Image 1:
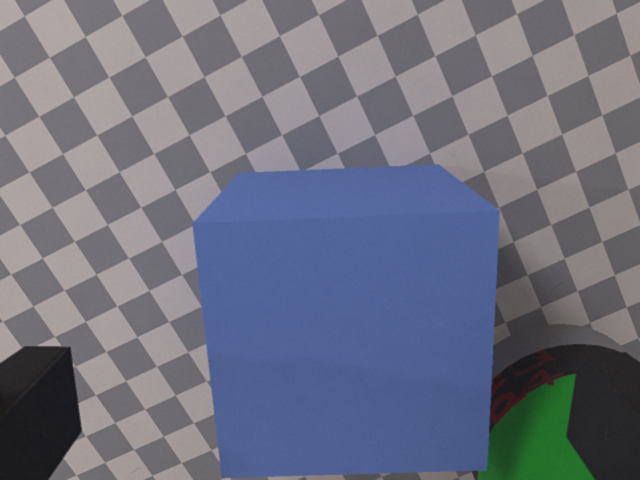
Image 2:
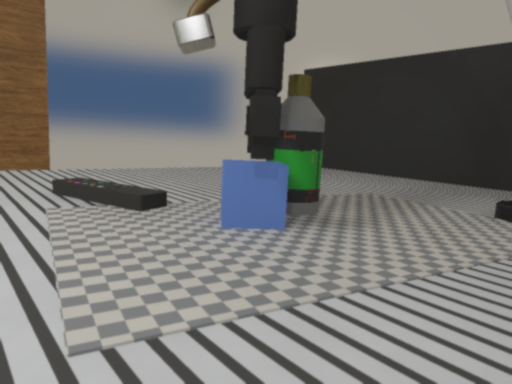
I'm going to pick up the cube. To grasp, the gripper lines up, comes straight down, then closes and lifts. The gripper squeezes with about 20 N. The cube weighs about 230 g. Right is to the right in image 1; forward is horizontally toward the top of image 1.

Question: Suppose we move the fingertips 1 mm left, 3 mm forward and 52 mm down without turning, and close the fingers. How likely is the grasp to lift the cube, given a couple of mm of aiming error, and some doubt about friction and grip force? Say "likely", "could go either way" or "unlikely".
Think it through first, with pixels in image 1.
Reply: Open fingertips: (148, 287) and (495, 291)
Their height above the table: 19 mm
Way in: clear.
The fingers overlap it by 44 mm from their tips.
Width at the pads: 66 mm
Once gripped, the pads press on it about 10° from head-on.
Weight: about 230 g
Center of mass: (344, 299), 2 mm horizontally from the middle of where it's gripped
The pads can hold that.
Answer: likely

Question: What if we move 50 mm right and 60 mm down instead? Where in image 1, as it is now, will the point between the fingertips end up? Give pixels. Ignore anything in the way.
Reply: (481, 288)

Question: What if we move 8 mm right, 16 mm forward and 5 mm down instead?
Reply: (362, 314)

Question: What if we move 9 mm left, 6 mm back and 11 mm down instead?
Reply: (284, 390)
